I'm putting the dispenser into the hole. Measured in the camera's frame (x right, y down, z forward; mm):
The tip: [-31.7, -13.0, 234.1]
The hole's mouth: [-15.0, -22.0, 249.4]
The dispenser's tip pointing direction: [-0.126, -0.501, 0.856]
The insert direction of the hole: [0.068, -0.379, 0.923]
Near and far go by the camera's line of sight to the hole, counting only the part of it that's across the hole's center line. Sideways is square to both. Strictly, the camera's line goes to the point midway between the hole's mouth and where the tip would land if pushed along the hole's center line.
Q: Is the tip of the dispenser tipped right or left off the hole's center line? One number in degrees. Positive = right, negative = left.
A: -13.6
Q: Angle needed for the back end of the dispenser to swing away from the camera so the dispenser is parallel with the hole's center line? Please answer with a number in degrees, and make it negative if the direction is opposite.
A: -2.0
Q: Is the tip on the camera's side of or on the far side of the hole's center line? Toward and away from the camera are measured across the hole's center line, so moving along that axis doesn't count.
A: far side
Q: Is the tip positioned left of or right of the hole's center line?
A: left
